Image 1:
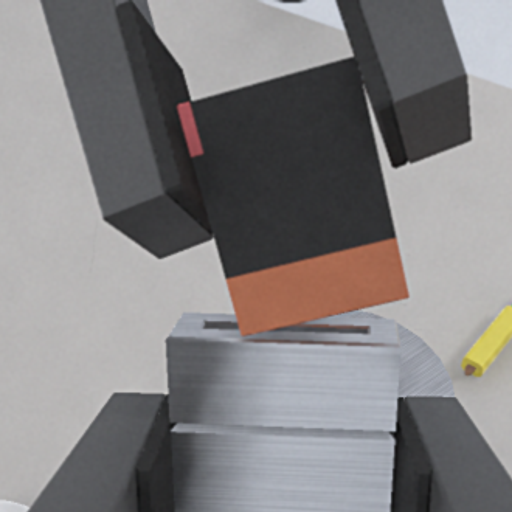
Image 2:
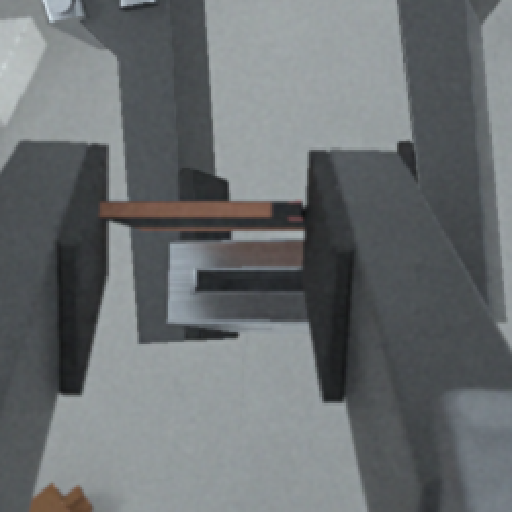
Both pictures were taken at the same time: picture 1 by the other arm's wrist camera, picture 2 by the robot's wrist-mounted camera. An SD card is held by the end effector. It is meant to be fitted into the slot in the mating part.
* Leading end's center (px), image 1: (324, 316)
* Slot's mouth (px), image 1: (285, 327)
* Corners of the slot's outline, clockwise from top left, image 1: (205, 321), (368, 326), (368, 333), (201, 328)
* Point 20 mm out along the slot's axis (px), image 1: (286, 193)
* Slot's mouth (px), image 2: (273, 280)
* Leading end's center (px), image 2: (225, 224)
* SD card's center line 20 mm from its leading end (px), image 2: (210, 215)
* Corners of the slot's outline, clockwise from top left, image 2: (194, 270), (357, 268), (358, 291), (194, 292)
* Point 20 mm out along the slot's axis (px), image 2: (225, 267)
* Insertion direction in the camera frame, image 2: [0.37, 0.26, 0.89]
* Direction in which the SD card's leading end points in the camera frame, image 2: [0.12, 0.19, 0.98]
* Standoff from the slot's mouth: 4.4 mm
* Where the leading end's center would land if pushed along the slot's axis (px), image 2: (235, 228)
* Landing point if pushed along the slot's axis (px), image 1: (323, 346)

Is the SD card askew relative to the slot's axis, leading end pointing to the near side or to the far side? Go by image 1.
Near side

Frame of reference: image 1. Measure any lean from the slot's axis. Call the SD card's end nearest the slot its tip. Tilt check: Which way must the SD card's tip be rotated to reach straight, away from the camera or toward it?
The tip must be rotated 6° away from the camera.

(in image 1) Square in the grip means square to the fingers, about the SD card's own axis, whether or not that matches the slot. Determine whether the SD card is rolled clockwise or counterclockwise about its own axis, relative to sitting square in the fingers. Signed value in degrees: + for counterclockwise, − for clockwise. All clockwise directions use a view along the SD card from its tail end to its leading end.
1

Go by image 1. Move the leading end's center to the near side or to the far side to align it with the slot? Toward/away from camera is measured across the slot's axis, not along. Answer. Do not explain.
Far side

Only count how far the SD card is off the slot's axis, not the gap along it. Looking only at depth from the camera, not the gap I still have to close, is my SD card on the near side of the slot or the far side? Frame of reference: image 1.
It's on the near side.

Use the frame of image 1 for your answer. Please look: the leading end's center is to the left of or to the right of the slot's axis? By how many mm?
5.7 mm right

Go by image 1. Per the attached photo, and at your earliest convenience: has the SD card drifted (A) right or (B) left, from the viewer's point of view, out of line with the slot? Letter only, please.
A

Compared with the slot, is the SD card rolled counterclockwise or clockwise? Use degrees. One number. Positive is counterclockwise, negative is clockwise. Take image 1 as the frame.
0

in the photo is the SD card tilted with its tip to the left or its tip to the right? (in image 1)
right

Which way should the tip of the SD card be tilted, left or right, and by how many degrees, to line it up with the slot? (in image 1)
Left, 15 degrees
